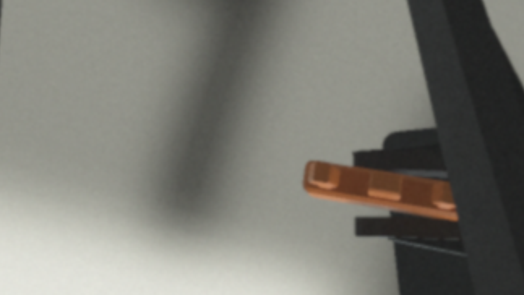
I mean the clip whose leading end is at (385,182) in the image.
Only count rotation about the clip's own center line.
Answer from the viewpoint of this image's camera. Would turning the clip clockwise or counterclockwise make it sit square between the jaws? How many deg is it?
Counterclockwise, 9°
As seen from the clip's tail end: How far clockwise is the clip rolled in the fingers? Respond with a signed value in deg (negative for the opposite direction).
-9
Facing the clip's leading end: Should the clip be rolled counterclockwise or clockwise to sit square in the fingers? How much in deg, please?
Counterclockwise, 9°
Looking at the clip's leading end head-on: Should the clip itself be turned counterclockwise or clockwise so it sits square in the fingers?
Counterclockwise
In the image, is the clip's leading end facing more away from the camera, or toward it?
Toward
